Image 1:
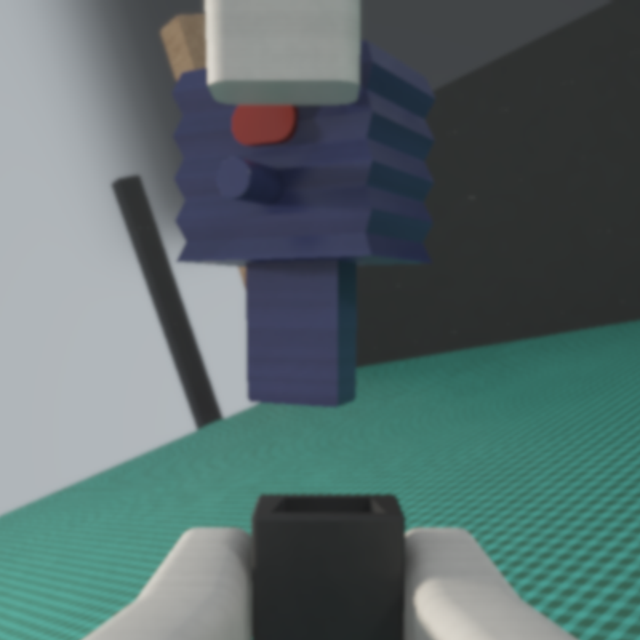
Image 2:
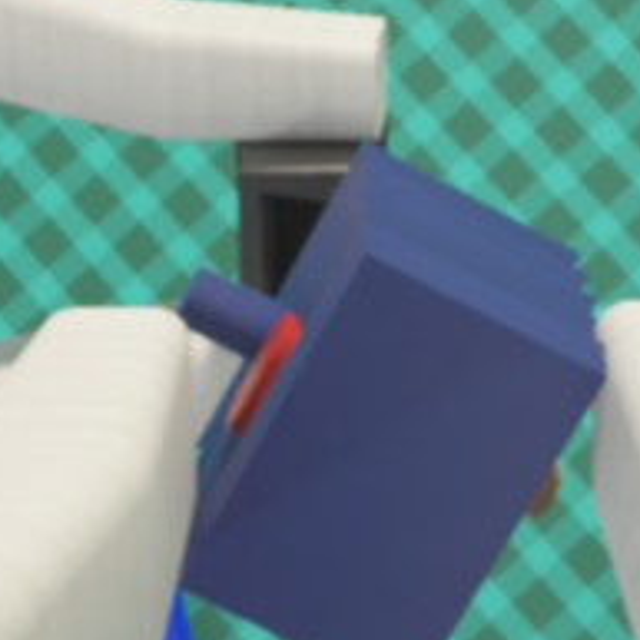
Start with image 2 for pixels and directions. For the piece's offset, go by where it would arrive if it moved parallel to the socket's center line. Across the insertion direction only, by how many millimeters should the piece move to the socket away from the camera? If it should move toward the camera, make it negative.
+3 mm

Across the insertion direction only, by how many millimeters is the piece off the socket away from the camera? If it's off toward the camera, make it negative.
-3 mm

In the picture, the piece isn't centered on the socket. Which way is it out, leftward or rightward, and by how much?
Rightward, 6 mm

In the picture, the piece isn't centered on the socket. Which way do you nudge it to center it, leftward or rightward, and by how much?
Leftward, 6 mm

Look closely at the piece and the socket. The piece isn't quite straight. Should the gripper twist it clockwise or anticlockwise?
anticlockwise
